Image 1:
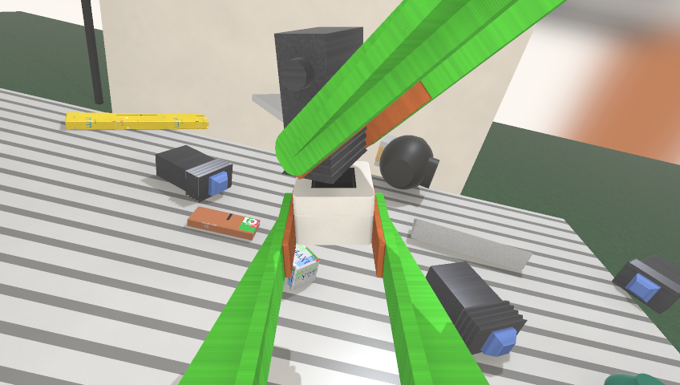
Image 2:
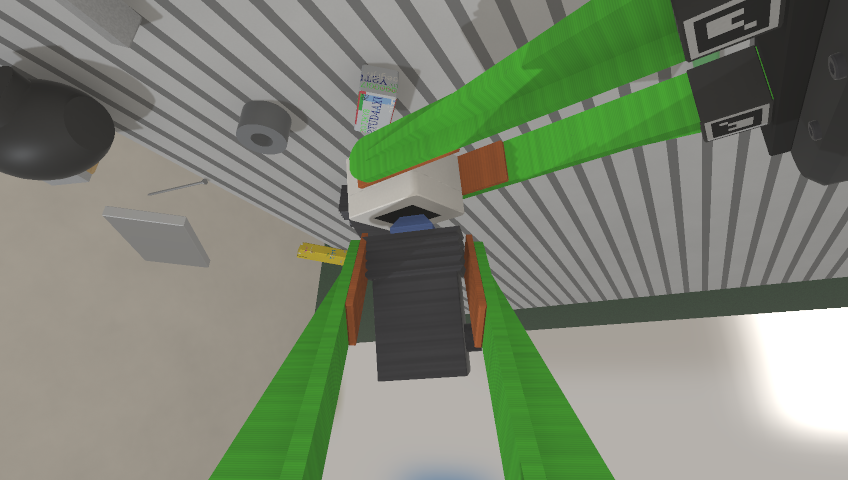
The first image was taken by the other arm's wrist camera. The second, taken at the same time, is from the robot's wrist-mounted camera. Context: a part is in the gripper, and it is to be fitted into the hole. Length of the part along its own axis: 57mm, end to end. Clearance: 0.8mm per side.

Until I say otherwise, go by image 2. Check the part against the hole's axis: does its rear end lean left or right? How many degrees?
Left, 1 degree

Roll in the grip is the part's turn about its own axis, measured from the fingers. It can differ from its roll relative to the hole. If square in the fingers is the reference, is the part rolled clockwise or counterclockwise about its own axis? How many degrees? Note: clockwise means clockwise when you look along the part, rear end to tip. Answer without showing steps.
Counterclockwise, 10 degrees

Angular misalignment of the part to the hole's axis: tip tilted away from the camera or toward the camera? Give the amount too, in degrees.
Toward, 3 degrees

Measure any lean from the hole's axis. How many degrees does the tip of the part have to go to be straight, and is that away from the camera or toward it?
3°, away from the camera

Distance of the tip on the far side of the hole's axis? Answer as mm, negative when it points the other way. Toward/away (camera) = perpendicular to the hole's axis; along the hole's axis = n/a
1

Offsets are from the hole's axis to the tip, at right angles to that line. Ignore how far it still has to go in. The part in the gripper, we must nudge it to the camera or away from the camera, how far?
To the camera, 1 mm.

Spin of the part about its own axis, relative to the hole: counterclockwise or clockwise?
Clockwise
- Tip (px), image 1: (328, 177)
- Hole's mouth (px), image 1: (333, 177)
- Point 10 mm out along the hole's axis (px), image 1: (333, 155)
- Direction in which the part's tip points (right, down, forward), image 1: [0.03, 0.88, 0.47]
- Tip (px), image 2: (413, 218)
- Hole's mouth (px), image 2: (407, 216)
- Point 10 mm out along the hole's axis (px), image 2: (410, 242)
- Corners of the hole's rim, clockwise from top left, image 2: (375, 218), (412, 205), (439, 215), (404, 226)
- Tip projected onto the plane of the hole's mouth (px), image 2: (413, 217)
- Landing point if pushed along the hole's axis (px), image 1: (328, 178)
